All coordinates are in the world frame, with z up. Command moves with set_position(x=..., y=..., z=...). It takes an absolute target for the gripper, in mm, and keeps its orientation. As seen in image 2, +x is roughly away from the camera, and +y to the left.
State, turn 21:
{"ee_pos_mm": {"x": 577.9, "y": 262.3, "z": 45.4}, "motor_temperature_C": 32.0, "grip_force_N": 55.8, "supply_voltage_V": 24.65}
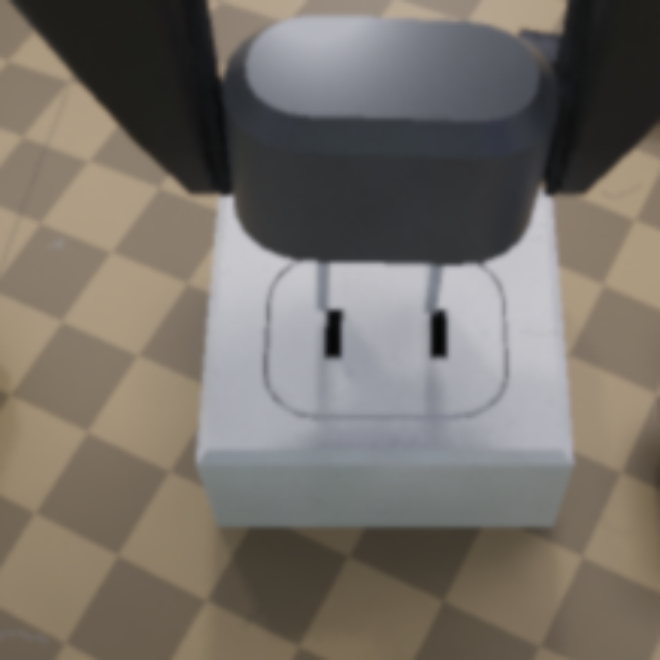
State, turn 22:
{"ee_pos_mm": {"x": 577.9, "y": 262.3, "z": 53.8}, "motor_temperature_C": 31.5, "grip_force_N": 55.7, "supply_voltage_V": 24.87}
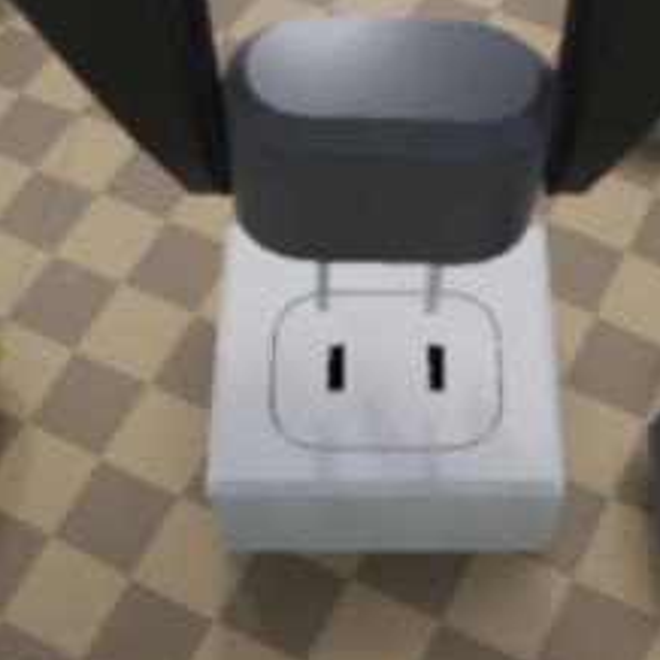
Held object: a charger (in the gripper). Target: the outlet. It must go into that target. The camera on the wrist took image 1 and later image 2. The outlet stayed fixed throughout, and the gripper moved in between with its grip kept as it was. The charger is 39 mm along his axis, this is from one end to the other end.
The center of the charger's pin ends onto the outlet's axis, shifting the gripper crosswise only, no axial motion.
set_position(x=574.3, y=261.7, z=53.8)
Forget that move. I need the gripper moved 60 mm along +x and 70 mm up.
set_position(x=637.9, y=262.3, z=123.8)
